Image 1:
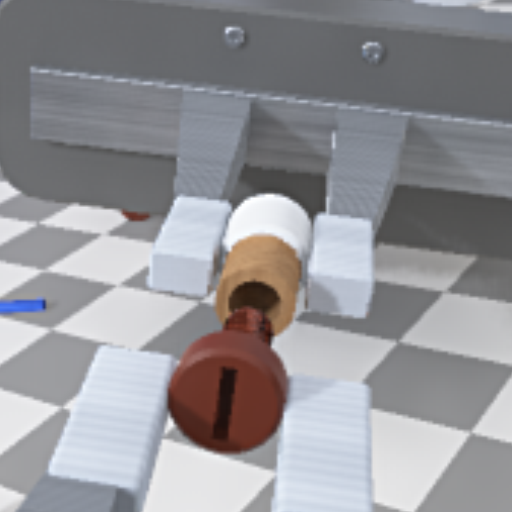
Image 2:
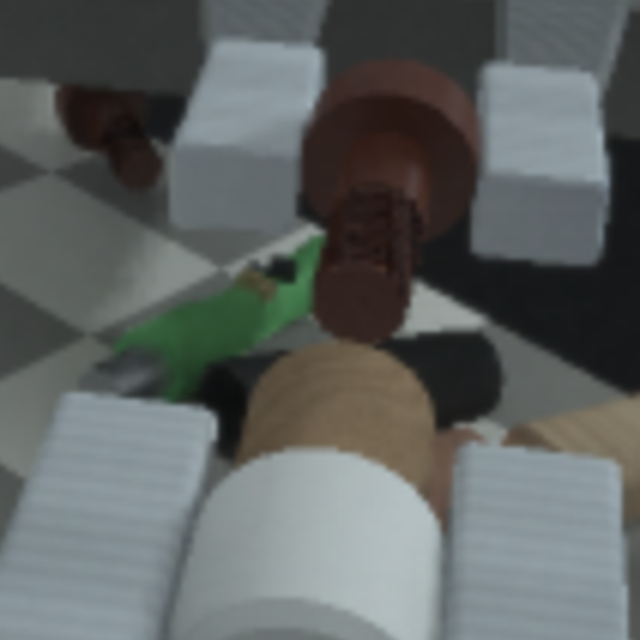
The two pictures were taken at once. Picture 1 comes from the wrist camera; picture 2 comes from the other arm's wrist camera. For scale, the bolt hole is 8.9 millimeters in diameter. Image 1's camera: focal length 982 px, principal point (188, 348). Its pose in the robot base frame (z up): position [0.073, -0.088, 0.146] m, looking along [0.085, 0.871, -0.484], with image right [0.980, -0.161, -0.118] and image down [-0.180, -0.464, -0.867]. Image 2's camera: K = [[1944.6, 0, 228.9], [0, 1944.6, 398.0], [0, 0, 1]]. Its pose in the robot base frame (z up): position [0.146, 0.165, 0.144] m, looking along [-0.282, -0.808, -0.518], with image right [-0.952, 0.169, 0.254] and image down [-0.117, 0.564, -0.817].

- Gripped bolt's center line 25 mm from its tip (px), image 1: (226, 398)
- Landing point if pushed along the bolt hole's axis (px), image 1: (256, 293)
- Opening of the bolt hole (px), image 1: (254, 305)
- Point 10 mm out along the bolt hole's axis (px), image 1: (248, 332)

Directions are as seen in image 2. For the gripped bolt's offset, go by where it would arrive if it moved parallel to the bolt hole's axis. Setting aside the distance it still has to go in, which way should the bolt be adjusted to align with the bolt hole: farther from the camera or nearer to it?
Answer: Farther

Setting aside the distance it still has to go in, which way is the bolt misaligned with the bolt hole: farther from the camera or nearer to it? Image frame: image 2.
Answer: Nearer
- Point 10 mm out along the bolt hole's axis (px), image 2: (352, 352)
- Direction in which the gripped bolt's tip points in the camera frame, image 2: [-0.17, 0.61, -0.77]
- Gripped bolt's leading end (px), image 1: (248, 331)
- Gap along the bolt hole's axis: 13.4 mm

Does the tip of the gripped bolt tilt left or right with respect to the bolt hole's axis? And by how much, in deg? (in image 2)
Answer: Left, 1 deg
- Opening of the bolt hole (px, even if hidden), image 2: (341, 422)
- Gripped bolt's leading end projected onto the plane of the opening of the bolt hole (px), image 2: (343, 397)

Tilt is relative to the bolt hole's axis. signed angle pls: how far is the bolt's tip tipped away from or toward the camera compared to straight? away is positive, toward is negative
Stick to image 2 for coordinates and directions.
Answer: +6°
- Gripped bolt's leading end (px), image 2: (358, 306)
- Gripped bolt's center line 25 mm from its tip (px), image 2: (393, 142)

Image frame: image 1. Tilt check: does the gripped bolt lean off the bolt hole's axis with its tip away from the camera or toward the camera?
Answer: Away
